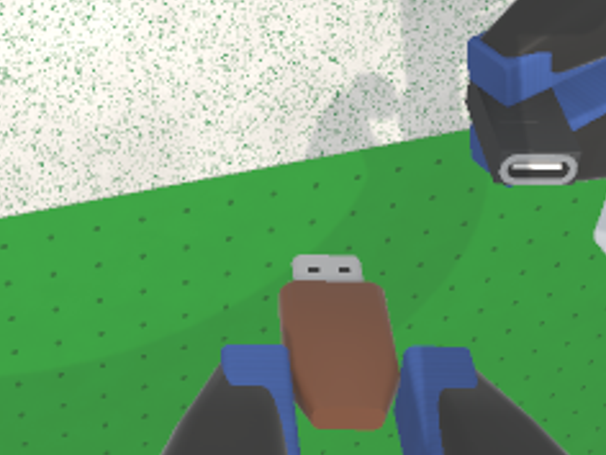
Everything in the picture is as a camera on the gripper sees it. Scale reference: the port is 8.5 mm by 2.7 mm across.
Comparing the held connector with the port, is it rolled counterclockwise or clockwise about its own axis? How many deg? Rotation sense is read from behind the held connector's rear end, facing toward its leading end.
0°
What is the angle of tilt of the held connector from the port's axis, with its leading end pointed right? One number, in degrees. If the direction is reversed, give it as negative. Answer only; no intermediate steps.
1
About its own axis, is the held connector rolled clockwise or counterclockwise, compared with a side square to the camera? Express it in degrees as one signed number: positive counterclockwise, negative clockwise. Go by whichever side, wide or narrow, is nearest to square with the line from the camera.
-12
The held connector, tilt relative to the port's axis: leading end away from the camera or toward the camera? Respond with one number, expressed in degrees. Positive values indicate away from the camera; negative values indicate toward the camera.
0
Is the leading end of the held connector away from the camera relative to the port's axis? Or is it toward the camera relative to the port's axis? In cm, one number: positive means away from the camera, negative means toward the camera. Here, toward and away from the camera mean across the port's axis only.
-1.3
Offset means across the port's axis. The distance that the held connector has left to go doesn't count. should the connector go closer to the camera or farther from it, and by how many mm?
farther from the camera, 13 mm
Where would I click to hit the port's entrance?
(538, 169)
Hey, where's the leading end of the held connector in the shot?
(325, 262)
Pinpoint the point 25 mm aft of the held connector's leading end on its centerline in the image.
(345, 398)
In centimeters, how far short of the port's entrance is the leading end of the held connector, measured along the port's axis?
2.5 cm
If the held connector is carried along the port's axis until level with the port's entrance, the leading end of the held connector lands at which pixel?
(308, 156)
